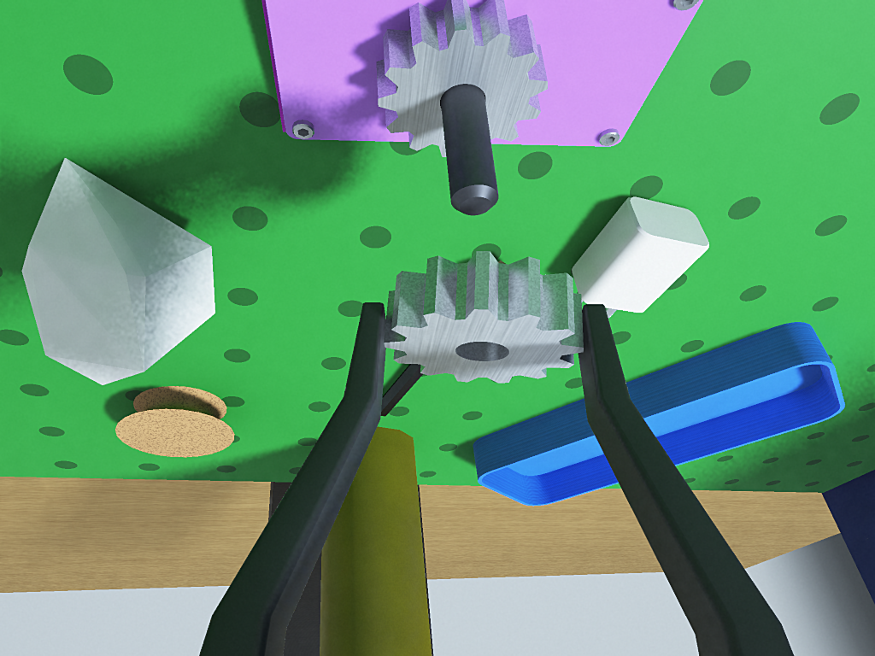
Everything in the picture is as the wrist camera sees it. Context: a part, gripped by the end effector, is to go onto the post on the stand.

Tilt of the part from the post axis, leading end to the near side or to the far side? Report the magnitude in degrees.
1° to the far side
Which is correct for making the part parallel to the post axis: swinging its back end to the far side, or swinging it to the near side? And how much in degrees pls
1° to the far side
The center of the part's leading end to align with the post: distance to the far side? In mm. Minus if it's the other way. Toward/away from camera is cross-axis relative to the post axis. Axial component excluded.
-5.1
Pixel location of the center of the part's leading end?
[483, 300]
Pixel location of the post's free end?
[475, 206]
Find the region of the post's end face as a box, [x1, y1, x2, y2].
[459, 196, 491, 215]
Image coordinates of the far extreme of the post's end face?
[476, 215]
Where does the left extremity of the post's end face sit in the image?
[459, 208]
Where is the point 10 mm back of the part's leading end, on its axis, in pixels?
[482, 339]
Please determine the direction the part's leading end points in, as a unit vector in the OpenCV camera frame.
[0.06, -0.92, 0.40]
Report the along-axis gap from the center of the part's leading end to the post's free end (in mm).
23.1
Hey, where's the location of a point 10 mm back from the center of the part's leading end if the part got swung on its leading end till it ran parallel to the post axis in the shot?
[488, 339]
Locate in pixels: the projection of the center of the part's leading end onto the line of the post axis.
[485, 290]
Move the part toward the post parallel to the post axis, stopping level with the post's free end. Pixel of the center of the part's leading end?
[474, 218]
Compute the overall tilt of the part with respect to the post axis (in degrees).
8
